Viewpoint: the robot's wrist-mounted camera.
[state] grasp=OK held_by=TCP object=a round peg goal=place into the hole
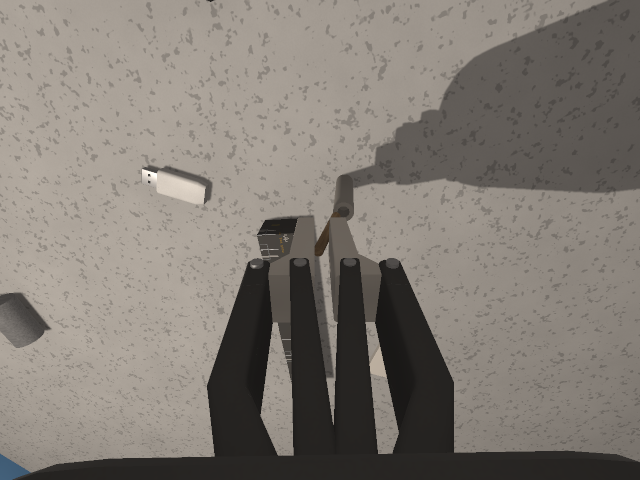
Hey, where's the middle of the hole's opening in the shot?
(343, 212)
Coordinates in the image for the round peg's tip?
(336, 216)
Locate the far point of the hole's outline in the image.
(343, 217)
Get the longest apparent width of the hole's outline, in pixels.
12 px
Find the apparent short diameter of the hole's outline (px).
11 px
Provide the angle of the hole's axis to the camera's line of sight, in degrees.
25°
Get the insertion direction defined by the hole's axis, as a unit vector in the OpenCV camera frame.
[0.08, -0.50, 0.86]
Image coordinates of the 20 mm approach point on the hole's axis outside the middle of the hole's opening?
(342, 228)
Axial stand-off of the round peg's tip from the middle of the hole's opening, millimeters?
0.6 mm
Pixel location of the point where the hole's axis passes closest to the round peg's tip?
(343, 212)
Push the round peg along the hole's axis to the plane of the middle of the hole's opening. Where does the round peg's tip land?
(336, 215)
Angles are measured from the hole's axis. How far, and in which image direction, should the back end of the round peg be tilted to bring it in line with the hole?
10° to the right
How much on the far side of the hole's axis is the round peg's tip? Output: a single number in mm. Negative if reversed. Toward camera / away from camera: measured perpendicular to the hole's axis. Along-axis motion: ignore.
2.4
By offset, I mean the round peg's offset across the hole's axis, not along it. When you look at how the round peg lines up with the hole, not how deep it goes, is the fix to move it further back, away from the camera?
No
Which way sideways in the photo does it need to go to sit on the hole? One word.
right
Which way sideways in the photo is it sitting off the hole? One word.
left
